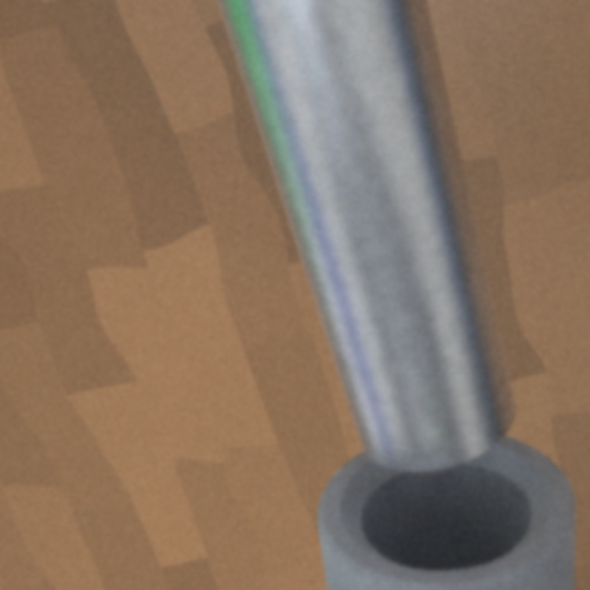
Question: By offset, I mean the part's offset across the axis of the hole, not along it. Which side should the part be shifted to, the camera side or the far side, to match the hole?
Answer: The camera side, 4.0 mm.

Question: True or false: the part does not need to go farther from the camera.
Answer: True

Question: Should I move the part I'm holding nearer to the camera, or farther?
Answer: I should move it nearer.

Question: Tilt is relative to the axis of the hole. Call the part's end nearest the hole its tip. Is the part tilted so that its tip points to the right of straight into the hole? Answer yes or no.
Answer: yes

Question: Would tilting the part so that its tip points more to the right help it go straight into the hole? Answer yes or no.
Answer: no
